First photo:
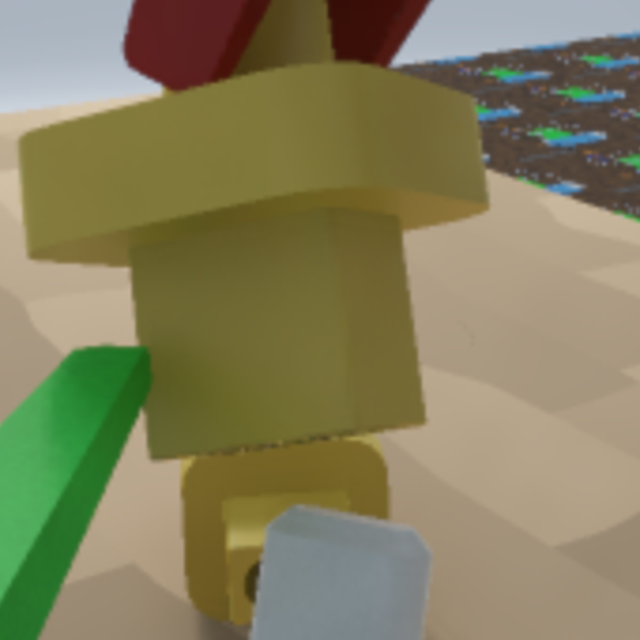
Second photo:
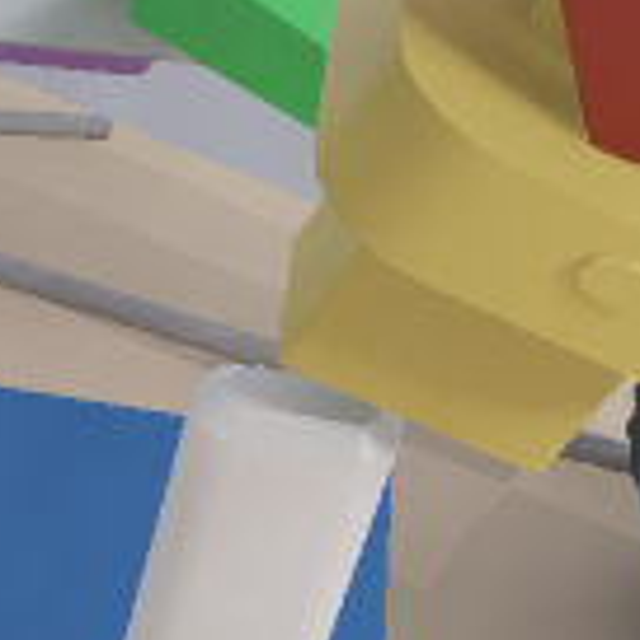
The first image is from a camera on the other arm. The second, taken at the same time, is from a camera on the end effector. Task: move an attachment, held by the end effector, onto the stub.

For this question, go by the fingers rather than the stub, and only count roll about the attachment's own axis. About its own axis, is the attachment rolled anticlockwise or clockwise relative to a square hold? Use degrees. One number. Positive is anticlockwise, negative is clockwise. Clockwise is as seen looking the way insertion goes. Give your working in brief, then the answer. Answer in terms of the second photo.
Across its leading end, its midline runs from (282, 297) to (540, 410)
Square in the fingers, that would run from (283, 292) to (540, 415)
So it's rolled about 3° anticlockwise
So: +3

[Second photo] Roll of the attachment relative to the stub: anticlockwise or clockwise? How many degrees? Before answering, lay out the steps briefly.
Across its leading end, its midline runs from (282, 297) to (540, 410)
Matched to the stub, that would run from (282, 300) to (540, 406)
So it's rolled about 2° clockwise
So: 2° clockwise

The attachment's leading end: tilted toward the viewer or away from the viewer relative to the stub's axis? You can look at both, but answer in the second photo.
toward

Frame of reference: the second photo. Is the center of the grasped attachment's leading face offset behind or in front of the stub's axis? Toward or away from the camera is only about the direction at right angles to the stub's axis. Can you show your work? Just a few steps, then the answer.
The second photo: leading end at (415, 355), stub at (305, 395)
The first photo: leading end at (289, 443), stub at (352, 517)
Let g be the gap along the axis, d the offset away from the second photo's camera, and s the offset to the right in the second photo
s ≈ 6.6 mm
In the second photo it looks 4.9 mm out along the axis: 0.69 g + 0.72 d - 0.02 s = 4.9
In the first photo it looks 5.6 mm out along the axis: 0.99 g - 0.1 d + 0.08 s = 5.6
Solving: g = 5.3 mm, d = 1.9 mm
So: behind

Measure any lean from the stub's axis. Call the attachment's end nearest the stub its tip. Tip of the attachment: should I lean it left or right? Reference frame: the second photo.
Right.
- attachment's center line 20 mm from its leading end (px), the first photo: (263, 223)
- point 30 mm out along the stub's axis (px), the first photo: (399, 178)
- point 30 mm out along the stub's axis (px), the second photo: (405, 84)
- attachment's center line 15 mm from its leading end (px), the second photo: (526, 220)
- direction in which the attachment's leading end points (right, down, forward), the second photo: [-0.57, 0.70, 0.43]
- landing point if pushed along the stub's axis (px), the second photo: (397, 404)
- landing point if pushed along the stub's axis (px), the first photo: (280, 503)
